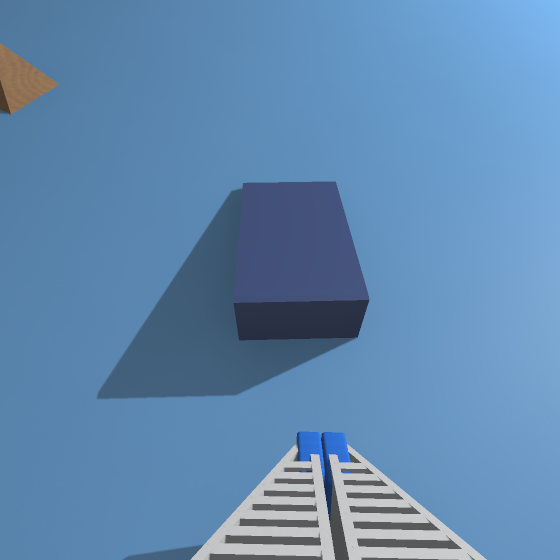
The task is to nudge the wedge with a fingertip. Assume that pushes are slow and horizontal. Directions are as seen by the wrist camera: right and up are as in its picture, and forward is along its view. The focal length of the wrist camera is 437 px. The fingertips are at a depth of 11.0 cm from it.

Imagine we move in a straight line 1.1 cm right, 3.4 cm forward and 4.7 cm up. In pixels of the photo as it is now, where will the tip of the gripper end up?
[342, 275]

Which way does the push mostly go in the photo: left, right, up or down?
up

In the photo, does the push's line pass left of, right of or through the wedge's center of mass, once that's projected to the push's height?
Right of it

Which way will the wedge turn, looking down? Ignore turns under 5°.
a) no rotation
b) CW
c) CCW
c
